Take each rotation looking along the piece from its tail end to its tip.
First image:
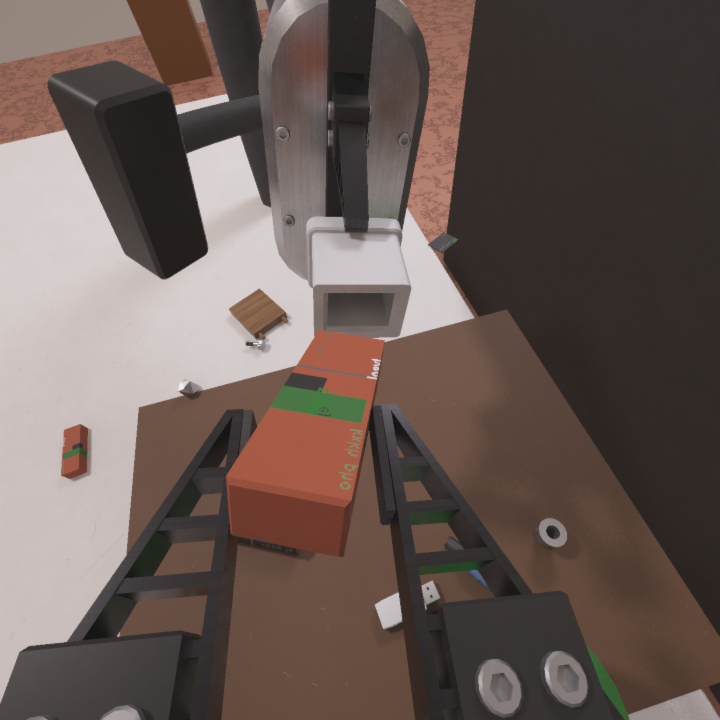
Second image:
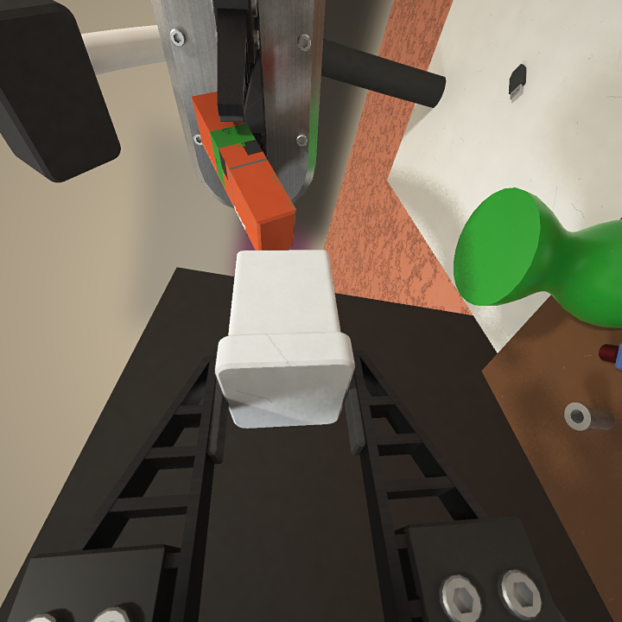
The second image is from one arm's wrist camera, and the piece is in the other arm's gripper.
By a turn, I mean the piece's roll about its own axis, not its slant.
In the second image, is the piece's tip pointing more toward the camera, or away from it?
toward
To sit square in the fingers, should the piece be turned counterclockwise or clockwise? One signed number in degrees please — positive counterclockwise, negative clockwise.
4
